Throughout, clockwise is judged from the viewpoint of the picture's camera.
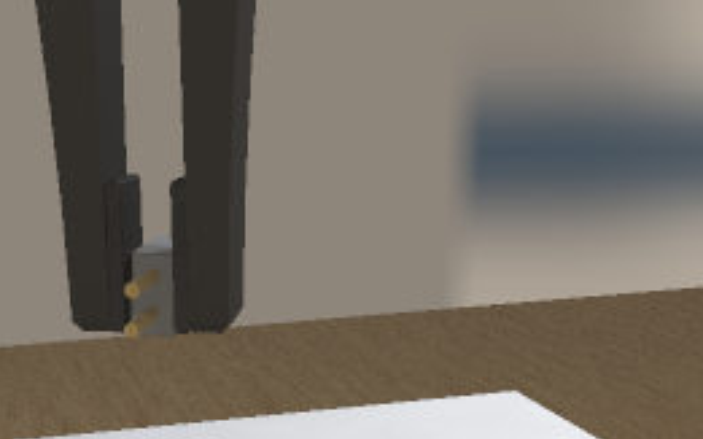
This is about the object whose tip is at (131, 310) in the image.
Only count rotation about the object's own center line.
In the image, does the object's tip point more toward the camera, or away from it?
Toward

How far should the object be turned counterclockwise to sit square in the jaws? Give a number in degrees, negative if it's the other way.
3
